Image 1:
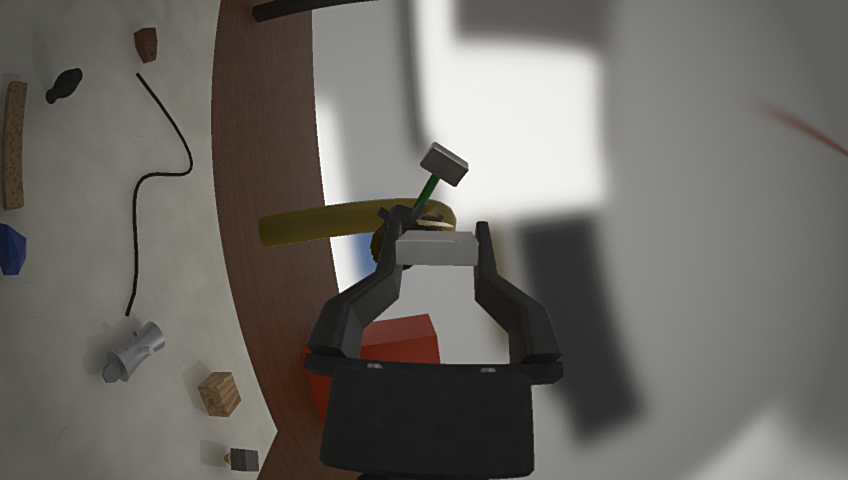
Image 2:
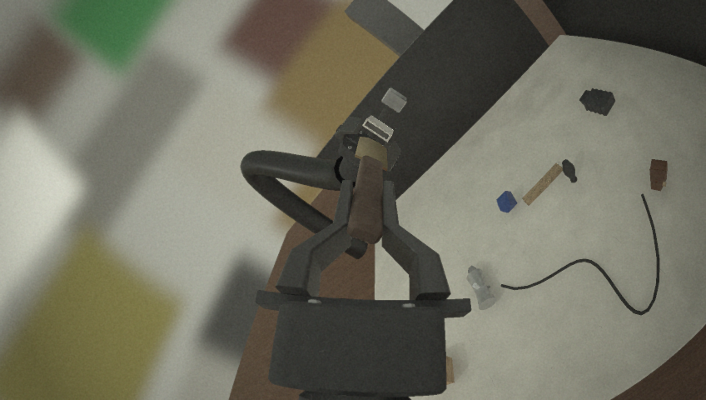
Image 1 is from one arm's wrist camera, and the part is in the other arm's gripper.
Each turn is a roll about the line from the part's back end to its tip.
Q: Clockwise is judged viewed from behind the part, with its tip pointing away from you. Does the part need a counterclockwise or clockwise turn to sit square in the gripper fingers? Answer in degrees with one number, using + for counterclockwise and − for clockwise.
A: 25
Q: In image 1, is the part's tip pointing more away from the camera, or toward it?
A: Toward
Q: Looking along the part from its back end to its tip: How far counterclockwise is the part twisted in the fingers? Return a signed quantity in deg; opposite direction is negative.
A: -25
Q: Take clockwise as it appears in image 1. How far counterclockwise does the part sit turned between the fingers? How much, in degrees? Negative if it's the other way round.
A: 25
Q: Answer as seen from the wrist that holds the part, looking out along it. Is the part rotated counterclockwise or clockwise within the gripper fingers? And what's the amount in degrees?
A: 25° clockwise
